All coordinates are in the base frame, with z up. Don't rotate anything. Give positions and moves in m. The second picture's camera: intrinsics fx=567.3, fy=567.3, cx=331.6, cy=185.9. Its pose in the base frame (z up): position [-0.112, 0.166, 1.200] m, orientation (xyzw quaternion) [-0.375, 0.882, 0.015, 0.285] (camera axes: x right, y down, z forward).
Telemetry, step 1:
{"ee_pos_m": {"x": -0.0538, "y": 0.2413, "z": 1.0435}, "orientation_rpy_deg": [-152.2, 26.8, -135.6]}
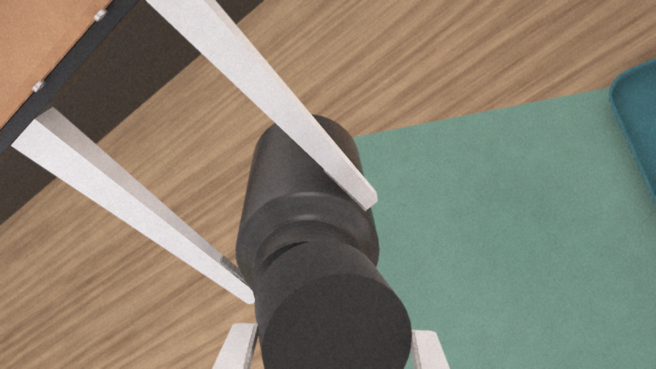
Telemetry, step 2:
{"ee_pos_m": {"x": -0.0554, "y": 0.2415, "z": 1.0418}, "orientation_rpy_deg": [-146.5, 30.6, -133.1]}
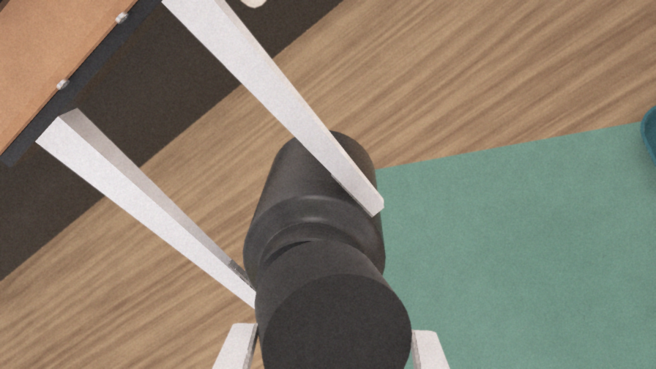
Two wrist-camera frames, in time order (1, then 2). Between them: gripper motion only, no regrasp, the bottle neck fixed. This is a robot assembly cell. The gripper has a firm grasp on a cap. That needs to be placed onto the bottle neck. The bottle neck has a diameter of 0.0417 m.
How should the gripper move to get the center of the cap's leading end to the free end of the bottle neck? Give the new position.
{"x": -0.0463, "y": 0.2445, "z": 1.0354}

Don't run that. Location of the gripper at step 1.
{"x": -0.0538, "y": 0.2413, "z": 1.0435}

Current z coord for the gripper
1.0418

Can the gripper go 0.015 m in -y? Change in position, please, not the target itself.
{"x": 0.0000, "y": -0.0150, "z": 0.0000}
